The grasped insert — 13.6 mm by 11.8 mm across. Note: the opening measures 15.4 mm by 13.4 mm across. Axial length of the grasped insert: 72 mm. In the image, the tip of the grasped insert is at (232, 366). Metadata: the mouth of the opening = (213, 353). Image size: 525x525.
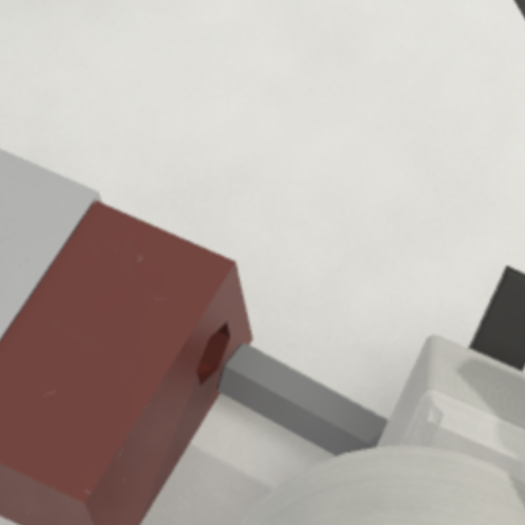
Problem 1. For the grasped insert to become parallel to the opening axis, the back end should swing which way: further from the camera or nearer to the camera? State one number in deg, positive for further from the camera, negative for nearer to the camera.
1
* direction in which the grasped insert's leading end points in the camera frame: [-0.87, -0.43, 0.25]
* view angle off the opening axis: 72°
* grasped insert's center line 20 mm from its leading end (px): (309, 408)
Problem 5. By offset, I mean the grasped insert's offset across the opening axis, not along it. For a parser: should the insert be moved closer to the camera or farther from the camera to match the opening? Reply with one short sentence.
It should be moved closer to the camera.
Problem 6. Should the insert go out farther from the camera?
No
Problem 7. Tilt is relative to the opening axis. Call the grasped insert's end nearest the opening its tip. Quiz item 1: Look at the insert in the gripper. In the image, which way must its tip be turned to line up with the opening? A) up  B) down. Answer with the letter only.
B
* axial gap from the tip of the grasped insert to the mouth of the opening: 4.3 mm
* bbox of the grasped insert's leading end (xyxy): [217, 345, 246, 388]
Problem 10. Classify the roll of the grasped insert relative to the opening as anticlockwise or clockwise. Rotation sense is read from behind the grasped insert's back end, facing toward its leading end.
anticlockwise
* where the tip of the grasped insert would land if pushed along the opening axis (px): (214, 359)
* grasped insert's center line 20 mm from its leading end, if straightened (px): (312, 403)
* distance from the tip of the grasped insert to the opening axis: 2.6 mm
